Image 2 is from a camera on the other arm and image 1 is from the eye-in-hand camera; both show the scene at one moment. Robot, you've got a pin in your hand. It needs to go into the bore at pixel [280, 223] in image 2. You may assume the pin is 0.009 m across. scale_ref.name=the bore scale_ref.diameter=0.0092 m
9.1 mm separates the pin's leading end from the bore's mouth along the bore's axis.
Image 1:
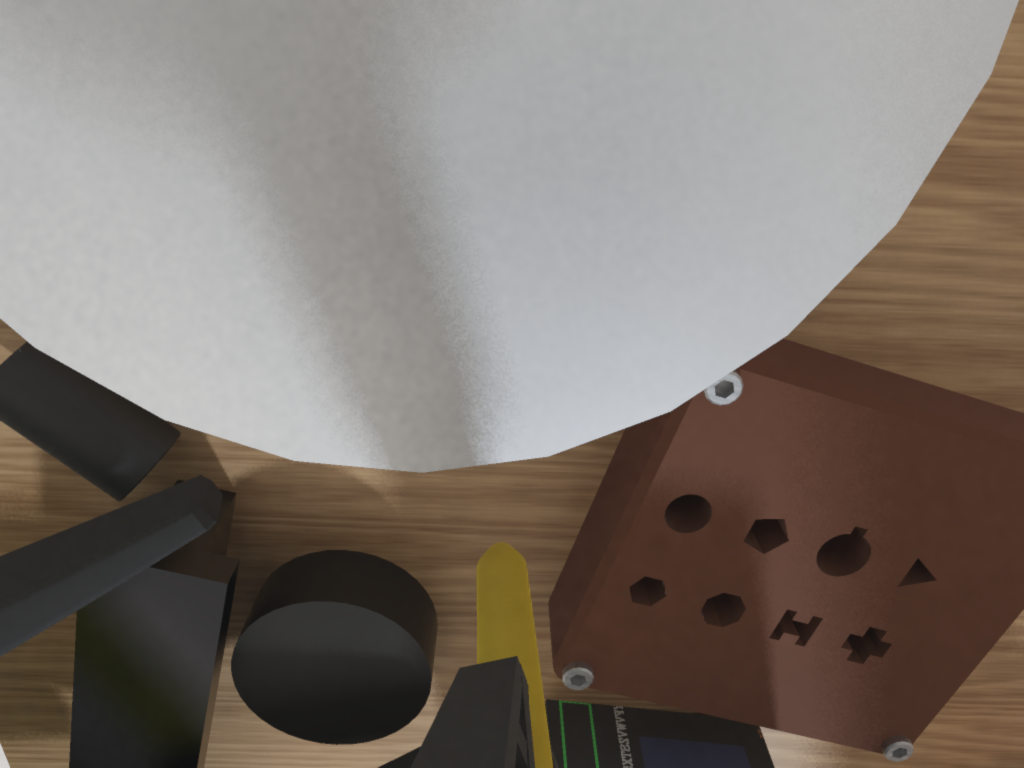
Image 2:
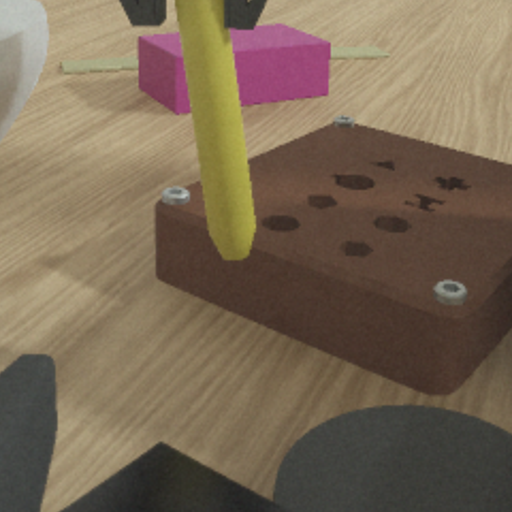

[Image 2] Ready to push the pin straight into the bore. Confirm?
Not yet. Tilt the pin's back end 9 deg to the right and 5 deg nearer to the camera, pivoting on its tip. Move the pin 9.2 mm to the right and 35.4 mm further from the camera. Then guide it straight in.
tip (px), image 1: [500, 554]
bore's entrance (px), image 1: [688, 514]
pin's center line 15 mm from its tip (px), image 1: [503, 600]
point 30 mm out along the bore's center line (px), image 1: [731, 628]
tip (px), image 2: [235, 255]
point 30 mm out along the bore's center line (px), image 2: [286, 99]
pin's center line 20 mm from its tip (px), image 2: [222, 155]
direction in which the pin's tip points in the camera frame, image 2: [0.15, 0.94, 0.29]
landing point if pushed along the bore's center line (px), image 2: [234, 296]
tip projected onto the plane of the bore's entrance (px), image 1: [501, 524]
